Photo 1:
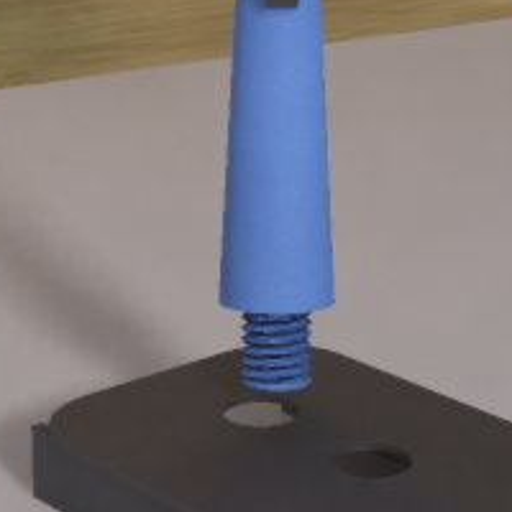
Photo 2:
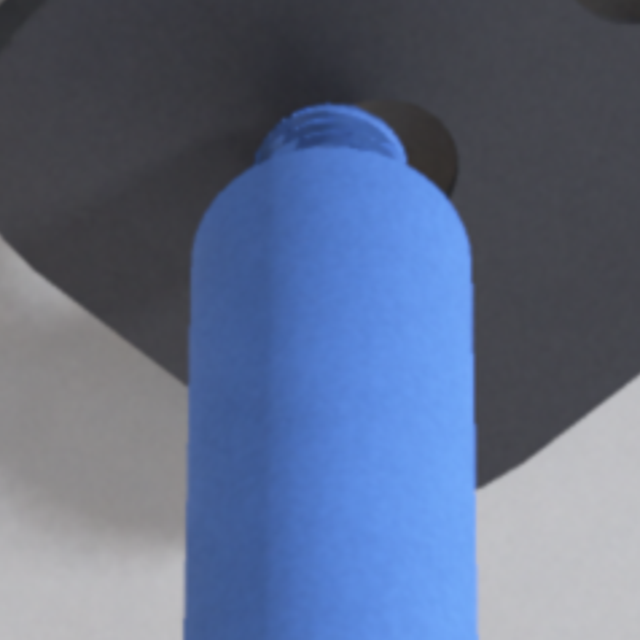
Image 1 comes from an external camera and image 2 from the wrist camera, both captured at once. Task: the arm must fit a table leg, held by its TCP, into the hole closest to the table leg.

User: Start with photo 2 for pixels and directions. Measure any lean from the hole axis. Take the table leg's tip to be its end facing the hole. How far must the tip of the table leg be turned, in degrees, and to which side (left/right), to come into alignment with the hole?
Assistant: 8 degrees, left
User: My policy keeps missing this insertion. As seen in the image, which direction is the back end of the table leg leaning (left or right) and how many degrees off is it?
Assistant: Left, 8 degrees
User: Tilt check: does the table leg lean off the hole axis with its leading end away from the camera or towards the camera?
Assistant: Away
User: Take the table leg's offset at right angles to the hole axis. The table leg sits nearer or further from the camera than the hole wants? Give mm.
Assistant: Nearer, 5 mm.
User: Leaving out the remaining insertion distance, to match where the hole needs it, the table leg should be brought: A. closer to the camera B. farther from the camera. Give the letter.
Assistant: B
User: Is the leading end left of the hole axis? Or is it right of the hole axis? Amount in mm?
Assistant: Left, 5 mm
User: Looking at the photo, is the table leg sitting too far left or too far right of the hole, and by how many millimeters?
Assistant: Too far left, 5 mm
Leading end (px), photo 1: (276, 382)
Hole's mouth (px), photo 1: (260, 411)
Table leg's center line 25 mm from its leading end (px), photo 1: (276, 272)
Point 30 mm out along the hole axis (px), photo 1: (260, 282)
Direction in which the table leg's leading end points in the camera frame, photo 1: [0.00, 1.00, 0.07]
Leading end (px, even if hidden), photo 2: (331, 171)
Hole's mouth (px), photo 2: (377, 173)
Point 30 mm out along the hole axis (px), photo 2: (430, 338)
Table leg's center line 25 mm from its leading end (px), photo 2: (331, 311)
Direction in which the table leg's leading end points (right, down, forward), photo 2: [0.00, -0.60, 0.80]
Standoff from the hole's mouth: 4 mm
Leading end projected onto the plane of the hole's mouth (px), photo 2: (325, 149)
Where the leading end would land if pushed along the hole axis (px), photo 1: (276, 401)
